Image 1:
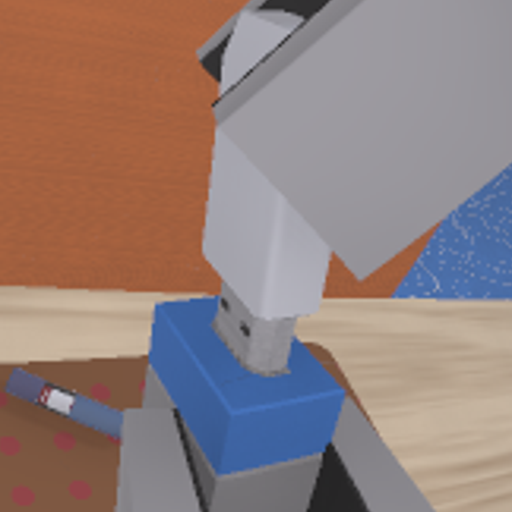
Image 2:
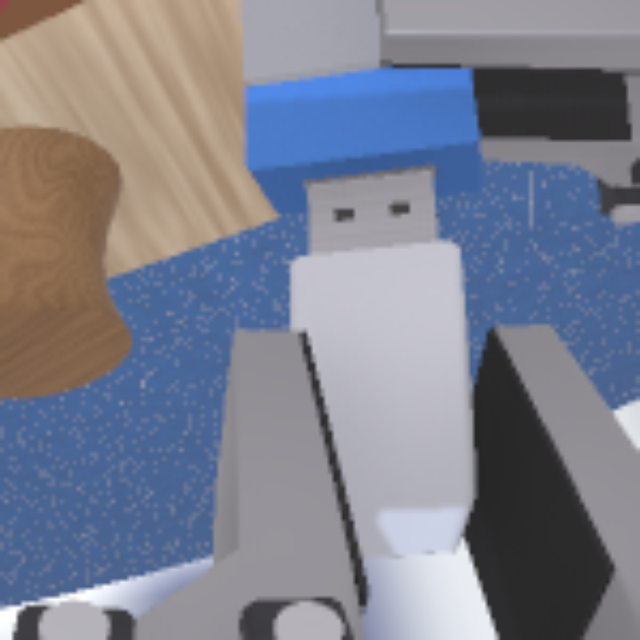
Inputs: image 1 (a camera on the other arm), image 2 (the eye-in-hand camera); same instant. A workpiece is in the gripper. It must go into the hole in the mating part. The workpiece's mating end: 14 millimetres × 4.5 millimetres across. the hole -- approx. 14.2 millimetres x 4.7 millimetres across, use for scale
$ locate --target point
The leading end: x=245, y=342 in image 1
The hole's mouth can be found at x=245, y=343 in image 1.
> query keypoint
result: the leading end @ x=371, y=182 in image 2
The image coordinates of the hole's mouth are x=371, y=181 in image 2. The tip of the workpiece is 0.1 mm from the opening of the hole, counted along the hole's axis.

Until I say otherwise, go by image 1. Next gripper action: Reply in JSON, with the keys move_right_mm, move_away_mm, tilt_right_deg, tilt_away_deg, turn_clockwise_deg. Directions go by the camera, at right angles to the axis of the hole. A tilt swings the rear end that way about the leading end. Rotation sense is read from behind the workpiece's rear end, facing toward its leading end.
{"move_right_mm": 0.0, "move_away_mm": 0.0, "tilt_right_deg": 0, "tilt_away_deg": 0, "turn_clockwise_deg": -1}
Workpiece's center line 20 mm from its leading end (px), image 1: x=269, y=201
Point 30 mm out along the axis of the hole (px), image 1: x=280, y=121
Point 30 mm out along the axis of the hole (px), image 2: x=385, y=447
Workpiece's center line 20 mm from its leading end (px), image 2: x=381, y=356
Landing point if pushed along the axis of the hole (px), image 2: x=371, y=181
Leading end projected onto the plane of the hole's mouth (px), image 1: x=245, y=343
